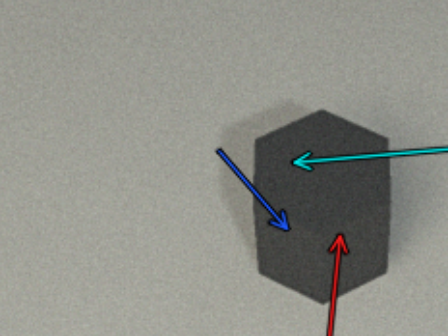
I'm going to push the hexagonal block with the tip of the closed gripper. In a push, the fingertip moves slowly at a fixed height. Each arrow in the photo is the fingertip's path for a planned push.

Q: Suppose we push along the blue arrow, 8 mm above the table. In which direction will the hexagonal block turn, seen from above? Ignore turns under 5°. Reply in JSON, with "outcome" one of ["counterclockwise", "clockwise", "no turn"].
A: {"outcome": "counterclockwise"}
